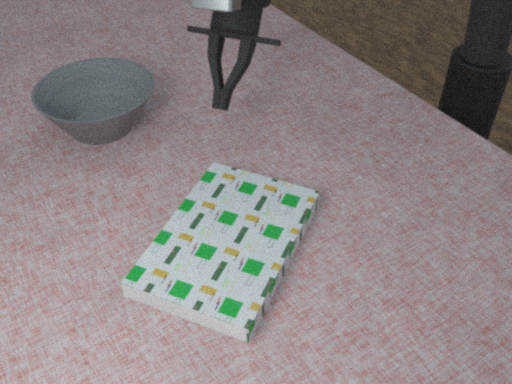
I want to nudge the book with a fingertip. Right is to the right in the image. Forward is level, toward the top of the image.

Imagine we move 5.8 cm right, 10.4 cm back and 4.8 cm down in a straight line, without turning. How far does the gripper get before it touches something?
About 9.6 cm
